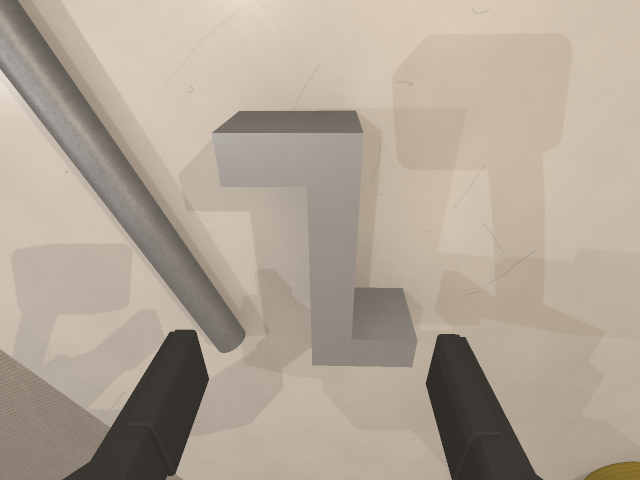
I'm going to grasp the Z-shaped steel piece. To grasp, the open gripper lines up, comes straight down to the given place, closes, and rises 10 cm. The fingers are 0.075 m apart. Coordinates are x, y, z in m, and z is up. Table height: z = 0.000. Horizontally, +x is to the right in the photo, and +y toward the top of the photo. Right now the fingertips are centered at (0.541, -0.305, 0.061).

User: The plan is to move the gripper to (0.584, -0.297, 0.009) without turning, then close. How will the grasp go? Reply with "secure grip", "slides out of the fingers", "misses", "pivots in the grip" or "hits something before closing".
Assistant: hits something before closing

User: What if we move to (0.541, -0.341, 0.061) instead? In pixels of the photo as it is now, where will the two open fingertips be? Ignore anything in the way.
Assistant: (218, 418) and (412, 423)

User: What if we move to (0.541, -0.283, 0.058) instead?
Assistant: (192, 301) and (439, 305)

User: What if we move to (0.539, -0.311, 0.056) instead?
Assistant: (205, 356) and (418, 360)

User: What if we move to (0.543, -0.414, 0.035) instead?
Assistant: (255, 450) and (387, 453)
